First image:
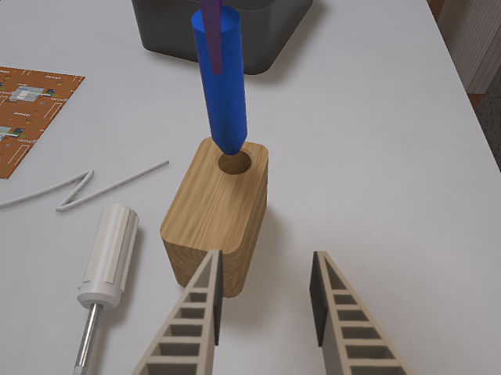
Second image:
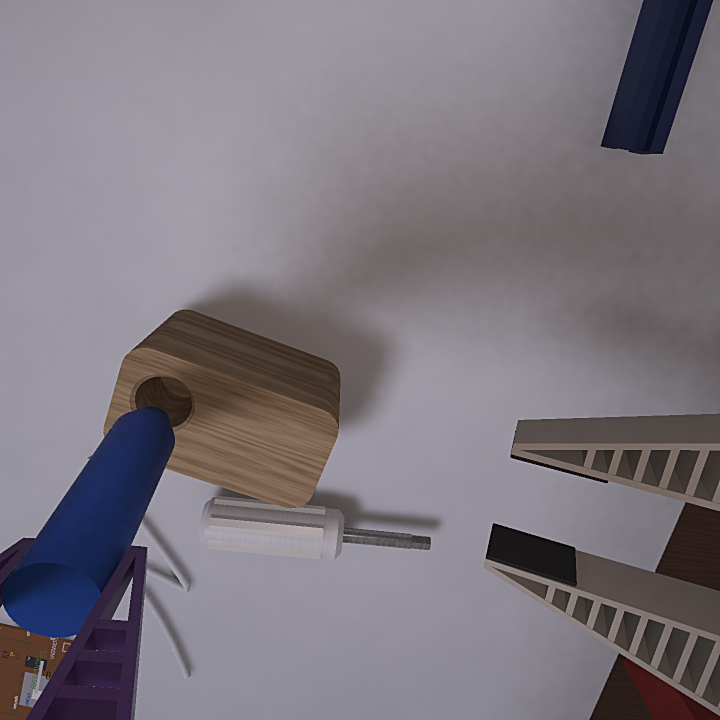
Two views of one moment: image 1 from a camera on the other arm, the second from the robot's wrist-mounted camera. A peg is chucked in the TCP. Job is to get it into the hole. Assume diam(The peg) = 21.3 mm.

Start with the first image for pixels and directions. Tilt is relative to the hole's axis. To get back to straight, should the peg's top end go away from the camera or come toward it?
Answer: Away
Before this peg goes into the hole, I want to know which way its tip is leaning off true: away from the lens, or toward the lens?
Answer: Away from the lens
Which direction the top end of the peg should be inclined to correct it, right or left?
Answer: It should be inclined to the right.
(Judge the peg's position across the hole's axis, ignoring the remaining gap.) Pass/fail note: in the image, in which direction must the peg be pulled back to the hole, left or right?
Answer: Right
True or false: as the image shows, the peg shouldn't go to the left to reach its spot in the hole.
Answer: True
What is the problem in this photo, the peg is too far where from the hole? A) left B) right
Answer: A
